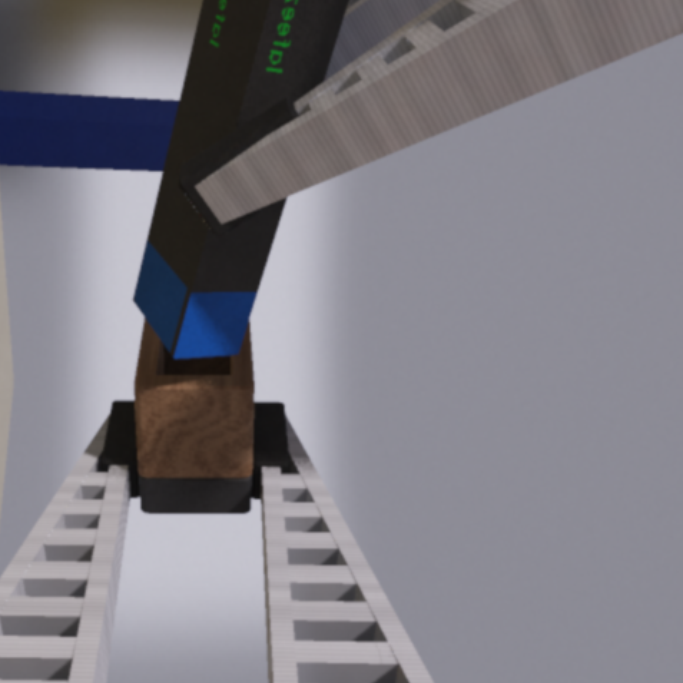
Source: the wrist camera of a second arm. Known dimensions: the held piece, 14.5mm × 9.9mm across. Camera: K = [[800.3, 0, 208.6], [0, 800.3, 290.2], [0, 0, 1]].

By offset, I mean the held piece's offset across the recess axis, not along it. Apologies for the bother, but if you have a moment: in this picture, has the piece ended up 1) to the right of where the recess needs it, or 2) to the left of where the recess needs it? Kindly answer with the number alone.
2

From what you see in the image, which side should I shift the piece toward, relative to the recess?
The right

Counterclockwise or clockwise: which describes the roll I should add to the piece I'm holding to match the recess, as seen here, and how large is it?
Clockwise, 27°.

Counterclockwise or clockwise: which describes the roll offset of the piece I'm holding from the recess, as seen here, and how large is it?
Counterclockwise, 27°.

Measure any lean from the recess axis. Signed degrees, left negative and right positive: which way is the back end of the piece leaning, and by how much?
+14°

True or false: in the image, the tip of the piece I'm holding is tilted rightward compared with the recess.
False

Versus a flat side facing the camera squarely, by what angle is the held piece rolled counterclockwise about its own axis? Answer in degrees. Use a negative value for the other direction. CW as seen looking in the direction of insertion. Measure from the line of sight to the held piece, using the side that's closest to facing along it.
33

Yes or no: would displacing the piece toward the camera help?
No

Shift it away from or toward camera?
Away

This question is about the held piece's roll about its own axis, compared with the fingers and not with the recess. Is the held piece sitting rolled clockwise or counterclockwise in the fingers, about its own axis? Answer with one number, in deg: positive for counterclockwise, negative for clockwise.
27

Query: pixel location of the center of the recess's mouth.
[195, 346]

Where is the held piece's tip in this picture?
[182, 331]

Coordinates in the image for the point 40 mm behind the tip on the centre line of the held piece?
[260, 43]

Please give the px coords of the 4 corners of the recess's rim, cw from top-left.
[162, 320], [231, 320], [232, 375], [155, 374]

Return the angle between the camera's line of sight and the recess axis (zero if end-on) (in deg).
58°

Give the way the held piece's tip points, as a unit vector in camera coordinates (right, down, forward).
[-0.24, 0.86, 0.44]

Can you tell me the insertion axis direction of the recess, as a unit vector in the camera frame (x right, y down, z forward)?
[0.00, 0.89, 0.47]

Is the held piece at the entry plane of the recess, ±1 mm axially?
no

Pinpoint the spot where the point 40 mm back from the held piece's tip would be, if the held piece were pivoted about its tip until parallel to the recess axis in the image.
[176, 33]

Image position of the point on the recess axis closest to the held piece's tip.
[195, 306]

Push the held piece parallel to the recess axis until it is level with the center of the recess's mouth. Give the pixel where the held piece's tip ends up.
[183, 372]
